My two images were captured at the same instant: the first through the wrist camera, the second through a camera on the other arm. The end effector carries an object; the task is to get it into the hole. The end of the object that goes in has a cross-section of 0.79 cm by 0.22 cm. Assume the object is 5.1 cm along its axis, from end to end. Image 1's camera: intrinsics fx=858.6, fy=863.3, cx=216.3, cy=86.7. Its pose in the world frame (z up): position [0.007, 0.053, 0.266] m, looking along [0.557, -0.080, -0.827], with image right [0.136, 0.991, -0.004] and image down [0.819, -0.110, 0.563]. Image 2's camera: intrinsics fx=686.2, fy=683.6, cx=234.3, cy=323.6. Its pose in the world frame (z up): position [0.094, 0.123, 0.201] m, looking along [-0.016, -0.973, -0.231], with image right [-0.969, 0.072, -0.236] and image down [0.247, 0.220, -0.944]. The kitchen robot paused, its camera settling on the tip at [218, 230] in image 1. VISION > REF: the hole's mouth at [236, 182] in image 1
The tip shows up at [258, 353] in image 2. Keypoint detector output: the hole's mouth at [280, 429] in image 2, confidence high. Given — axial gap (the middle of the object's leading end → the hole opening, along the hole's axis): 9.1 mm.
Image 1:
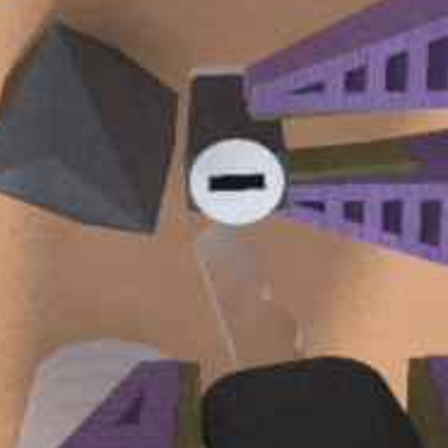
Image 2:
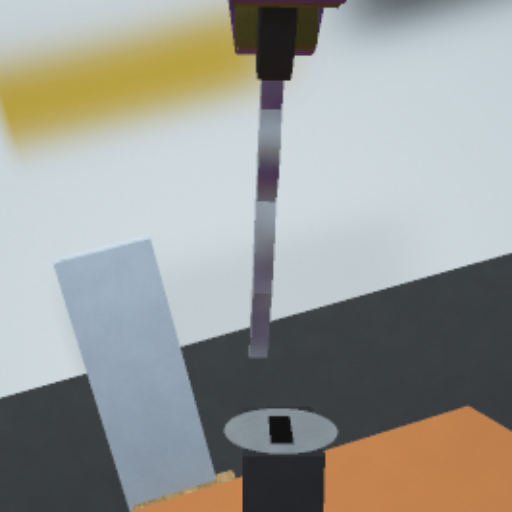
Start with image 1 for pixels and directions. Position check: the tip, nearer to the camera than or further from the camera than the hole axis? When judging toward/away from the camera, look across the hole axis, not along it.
Further

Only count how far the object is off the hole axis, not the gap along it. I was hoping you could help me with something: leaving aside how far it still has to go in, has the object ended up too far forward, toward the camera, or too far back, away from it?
back

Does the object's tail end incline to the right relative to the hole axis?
Yes

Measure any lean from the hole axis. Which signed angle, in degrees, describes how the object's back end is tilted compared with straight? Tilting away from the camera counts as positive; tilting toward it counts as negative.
-3°

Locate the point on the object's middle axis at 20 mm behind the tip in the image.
[252, 309]

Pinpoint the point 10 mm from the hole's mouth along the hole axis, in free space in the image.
[238, 216]

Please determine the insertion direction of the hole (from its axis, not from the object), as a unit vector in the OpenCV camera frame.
[0.00, -0.36, 0.93]

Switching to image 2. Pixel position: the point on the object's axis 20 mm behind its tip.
[266, 195]

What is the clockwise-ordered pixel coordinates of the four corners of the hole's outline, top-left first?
[268, 416], [289, 416], [294, 444], [270, 444]

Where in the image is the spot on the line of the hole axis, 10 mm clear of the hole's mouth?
[281, 352]

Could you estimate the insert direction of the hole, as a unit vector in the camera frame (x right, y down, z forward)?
[0.01, 0.97, 0.25]

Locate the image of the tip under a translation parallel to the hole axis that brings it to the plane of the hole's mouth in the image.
[258, 420]

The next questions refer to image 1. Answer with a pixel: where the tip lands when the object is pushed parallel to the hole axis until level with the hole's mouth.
[218, 199]
